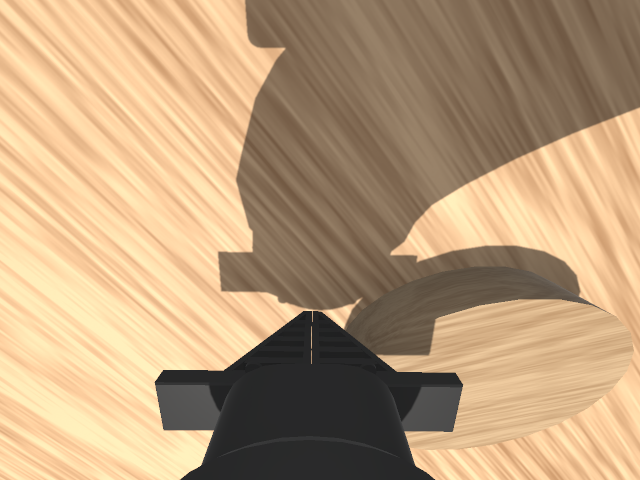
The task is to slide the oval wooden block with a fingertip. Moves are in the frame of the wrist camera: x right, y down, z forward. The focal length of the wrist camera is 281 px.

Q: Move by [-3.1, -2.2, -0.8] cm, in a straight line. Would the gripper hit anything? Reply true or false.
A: false

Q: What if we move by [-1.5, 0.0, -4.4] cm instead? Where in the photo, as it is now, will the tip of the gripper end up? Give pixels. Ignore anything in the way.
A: [263, 354]
